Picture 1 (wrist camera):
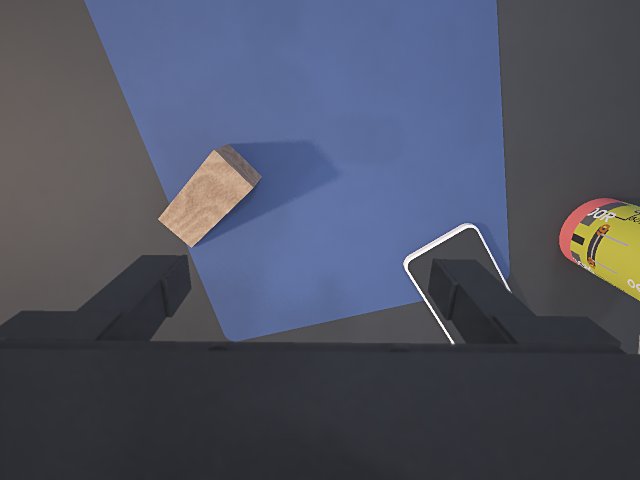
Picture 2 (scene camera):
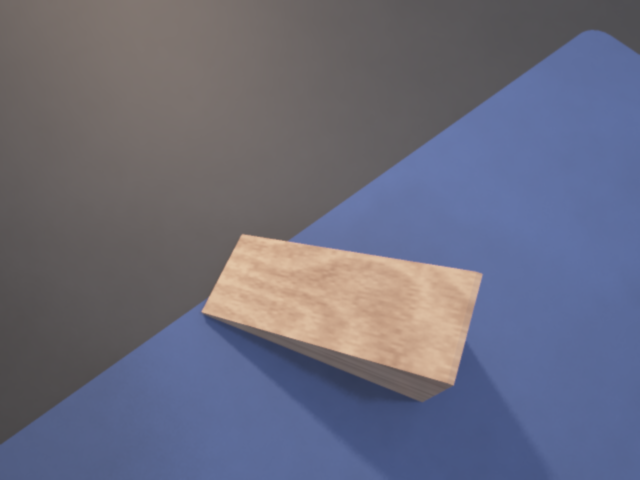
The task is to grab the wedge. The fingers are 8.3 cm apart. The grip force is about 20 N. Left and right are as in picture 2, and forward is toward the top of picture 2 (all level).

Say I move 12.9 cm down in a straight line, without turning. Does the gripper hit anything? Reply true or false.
false
